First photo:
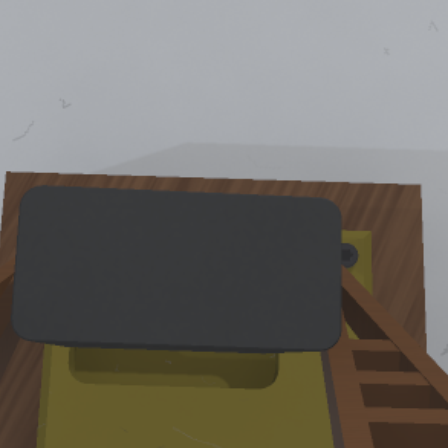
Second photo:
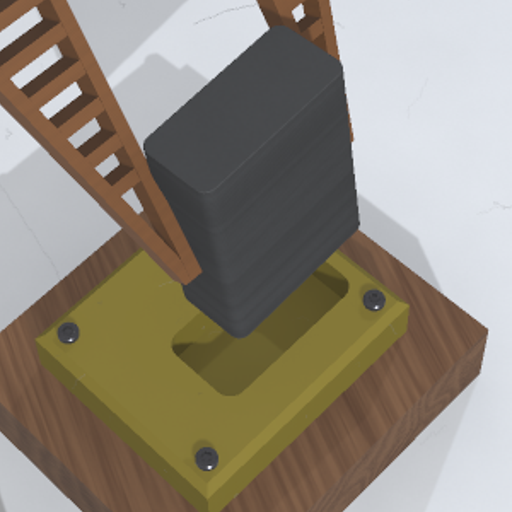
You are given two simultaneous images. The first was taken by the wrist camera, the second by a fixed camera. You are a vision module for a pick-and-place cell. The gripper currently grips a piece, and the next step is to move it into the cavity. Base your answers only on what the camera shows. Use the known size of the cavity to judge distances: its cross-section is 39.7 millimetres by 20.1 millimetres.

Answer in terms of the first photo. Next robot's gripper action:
Swing the piece's back end 3.3 degrees left and 4.1 degrees up in the image, pivoting on its bottom. Move the piece 3.2 mm down in the image. Then push it straight in.
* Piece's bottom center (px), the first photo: (168, 296)
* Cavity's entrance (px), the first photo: (175, 332)
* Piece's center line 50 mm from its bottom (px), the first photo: (179, 269)
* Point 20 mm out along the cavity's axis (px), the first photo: (172, 320)
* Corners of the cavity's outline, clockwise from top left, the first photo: (74, 276), (279, 282), (278, 389), (66, 383)
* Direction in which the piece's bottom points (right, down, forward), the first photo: [-0.07, 0.22, 0.97]
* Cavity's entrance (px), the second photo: (260, 314)
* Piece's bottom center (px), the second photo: (272, 258)
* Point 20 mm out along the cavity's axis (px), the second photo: (259, 267)
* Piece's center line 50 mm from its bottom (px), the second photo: (244, 113)
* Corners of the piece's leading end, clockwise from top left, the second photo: (179, 293), (302, 178), (365, 222), (240, 343)
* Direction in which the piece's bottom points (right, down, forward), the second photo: [0.17, 0.60, 0.78]
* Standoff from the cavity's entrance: 26.5 mm
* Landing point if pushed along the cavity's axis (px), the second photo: (273, 322)
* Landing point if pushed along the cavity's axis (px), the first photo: (172, 314)
